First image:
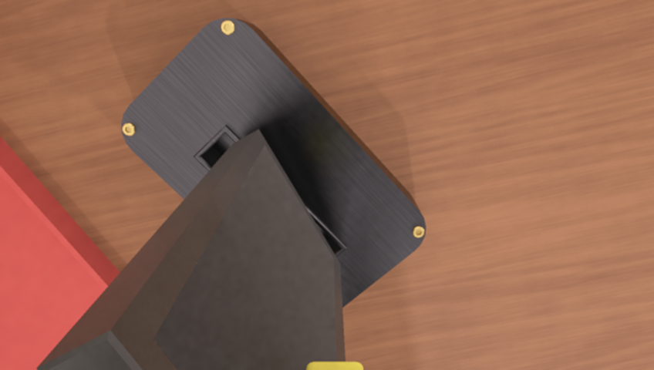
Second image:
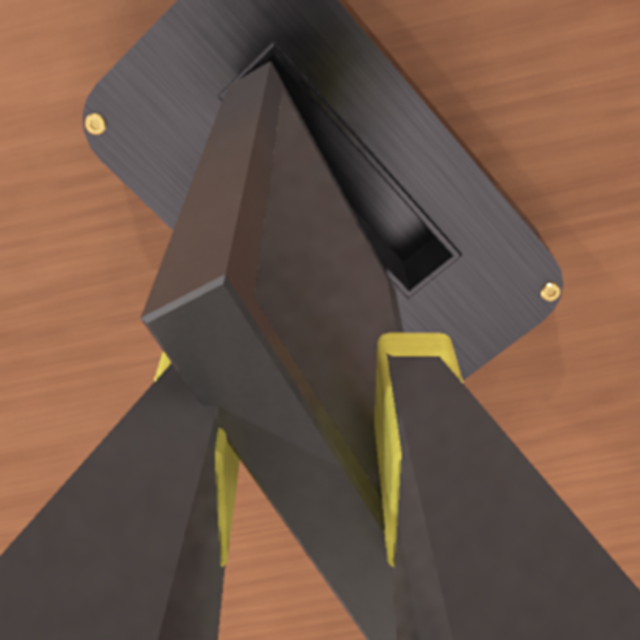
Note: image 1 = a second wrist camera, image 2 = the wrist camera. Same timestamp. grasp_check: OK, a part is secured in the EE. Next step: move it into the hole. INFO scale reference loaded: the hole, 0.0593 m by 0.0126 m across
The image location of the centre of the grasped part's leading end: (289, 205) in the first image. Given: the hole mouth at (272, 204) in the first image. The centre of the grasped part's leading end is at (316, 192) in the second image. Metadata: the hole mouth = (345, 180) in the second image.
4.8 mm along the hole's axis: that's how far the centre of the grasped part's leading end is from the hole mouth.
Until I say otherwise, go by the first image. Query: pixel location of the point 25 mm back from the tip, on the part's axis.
(282, 234)

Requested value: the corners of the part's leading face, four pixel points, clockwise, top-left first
(235, 143), (258, 131), (338, 262), (316, 272)

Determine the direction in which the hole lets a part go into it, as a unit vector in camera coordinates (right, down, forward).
[0.00, -0.31, 0.95]

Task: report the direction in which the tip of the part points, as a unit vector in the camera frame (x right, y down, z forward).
[0.00, -0.31, 0.95]

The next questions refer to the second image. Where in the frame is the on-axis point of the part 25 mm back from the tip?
(316, 233)

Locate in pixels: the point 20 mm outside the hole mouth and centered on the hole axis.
(348, 210)

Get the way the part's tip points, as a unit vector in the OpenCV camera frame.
[-0.01, -0.48, 0.88]

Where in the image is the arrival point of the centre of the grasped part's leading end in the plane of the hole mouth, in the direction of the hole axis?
(316, 185)

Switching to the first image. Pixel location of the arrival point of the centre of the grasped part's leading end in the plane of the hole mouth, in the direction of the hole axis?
(290, 200)

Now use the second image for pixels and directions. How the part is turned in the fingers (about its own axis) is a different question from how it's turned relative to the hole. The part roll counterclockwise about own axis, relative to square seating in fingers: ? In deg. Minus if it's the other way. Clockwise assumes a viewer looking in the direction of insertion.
28.9

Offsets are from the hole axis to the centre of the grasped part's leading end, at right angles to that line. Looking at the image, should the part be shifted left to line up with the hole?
No

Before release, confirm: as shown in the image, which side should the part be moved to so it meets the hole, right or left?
Right

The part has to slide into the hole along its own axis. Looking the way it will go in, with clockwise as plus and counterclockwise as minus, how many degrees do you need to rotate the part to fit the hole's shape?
-13.6°

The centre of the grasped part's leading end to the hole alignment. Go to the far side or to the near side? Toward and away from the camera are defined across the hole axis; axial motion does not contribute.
near side

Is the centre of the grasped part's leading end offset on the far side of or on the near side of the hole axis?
far side

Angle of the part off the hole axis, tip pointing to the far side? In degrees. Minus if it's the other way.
0.0
